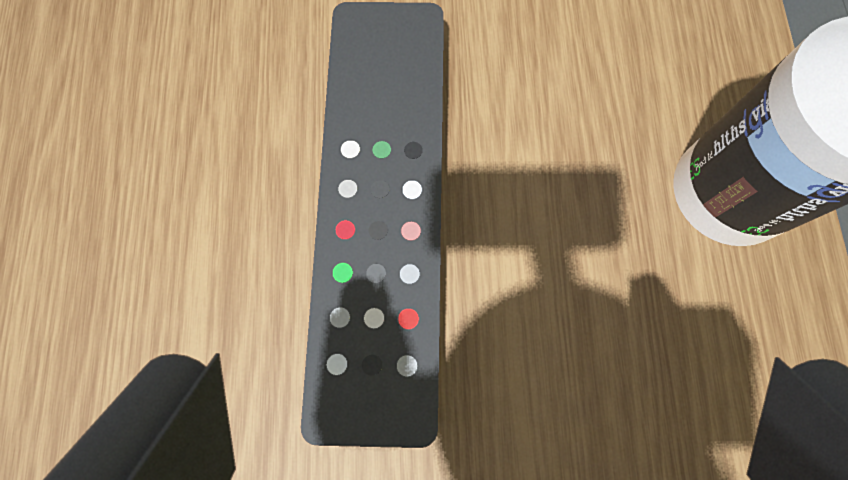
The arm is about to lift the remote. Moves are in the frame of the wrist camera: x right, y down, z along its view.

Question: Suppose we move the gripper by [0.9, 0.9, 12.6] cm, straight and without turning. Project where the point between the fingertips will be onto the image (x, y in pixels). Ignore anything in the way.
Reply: [475, 336]

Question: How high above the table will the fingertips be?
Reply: -0.7 cm

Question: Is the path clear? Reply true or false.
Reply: false
